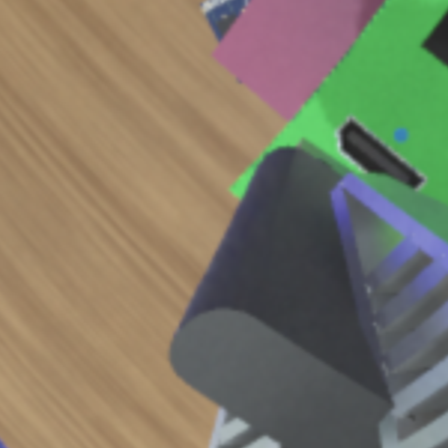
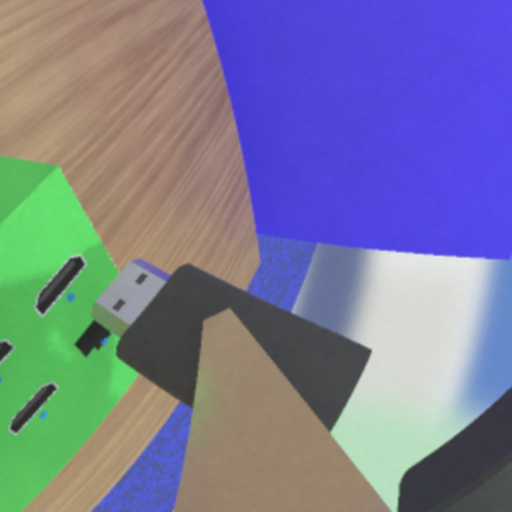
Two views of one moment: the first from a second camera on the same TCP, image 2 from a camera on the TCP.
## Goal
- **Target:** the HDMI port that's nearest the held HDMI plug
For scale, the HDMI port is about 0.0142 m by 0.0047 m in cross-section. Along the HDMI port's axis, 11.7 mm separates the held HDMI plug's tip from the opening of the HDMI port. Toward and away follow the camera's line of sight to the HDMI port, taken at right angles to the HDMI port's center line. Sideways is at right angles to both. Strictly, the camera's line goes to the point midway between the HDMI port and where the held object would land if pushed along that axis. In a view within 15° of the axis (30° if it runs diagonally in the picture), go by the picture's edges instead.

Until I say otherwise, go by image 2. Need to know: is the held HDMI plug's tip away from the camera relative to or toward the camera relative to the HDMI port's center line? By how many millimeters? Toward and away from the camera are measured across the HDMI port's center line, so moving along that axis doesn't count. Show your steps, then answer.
Image 2: tip at [115, 286], HDMI port at [59, 282]
Image 1: tip at [336, 179], HDMI port at [377, 160]
Let g be the gap along the axis, d the offset away from image 2's camera, and s the offset downward in image 2
s ≈ -3.5 mm
In image 2 it looks 9.5 mm out along the axis: 0.74 g + 0.67 d + 0.02 s = 9.5
In image 1 it looks 4.2 mm out along the axis: 0.44 g - 0.89 d - 0.1 s = 4.2
Solving: g = 11.6 mm, d = 1.4 mm
Answer: away, 1.4 mm
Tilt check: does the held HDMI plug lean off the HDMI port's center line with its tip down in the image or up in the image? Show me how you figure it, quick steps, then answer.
Tip at [115, 286]
30 mm back along its center line: [258, 369]
If it were straight, that would be at [270, 335]
The difference has a component of 37.1 px down in the image
At about 6.68 px/mm, that's 37.1 / 6.68 = 5.6 mm
Its back end leans asin(5.6 / 30) = 11° that way, so its tip points up in the image
Answer: up
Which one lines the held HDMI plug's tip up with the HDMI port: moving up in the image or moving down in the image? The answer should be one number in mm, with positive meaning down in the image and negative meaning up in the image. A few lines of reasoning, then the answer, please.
Tip at [115, 286], HDMI port at [59, 282]
Gap along the axis ≈ 11.7 mm
Pushed straight in, it lands at [71, 268]
Its miss has a component of 17.3 px up in the image
Scale that way ≈ 4.91 px/mm
Offset = 17.3 / 4.91 = 3.5 mm
Answer: 3.5
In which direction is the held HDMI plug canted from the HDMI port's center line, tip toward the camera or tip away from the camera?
toward
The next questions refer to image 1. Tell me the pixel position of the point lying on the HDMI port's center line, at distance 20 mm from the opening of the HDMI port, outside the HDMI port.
[341, 229]
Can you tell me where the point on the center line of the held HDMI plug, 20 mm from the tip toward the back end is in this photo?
[326, 250]
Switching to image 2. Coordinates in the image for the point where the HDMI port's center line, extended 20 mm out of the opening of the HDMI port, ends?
[140, 316]
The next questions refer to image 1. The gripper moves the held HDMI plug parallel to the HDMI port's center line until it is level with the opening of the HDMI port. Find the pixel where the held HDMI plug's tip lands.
[357, 144]
